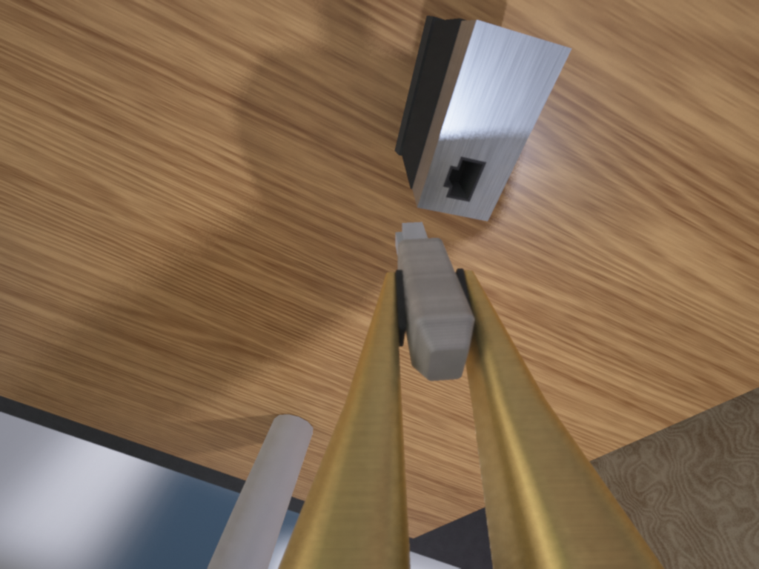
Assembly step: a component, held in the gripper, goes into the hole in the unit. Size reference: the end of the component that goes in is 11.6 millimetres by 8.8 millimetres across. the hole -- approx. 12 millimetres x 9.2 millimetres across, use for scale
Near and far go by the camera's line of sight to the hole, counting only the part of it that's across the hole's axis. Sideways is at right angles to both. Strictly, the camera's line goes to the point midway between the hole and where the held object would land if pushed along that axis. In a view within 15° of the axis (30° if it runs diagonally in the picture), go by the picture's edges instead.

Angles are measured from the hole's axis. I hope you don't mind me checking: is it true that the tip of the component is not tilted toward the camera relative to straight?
No

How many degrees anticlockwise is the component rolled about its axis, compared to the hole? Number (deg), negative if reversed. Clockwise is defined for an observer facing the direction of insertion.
14

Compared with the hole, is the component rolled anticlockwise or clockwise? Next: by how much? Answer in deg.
14° anticlockwise

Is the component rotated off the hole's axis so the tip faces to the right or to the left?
Left

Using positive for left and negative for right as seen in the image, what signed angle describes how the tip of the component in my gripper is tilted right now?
2°

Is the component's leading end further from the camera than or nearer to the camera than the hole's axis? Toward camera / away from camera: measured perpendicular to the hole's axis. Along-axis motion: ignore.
Further

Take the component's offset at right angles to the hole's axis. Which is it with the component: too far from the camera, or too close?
Too far from the camera, 7 mm.

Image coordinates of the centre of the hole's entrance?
[465, 180]

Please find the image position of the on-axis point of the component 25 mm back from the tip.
[424, 284]

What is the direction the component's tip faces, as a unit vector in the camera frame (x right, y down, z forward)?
[-0.07, -0.65, 0.76]

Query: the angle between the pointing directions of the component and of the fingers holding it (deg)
20

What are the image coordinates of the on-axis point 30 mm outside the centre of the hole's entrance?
[493, 225]

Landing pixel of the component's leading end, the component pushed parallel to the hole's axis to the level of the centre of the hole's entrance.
[408, 225]

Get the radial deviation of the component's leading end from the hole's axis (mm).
24
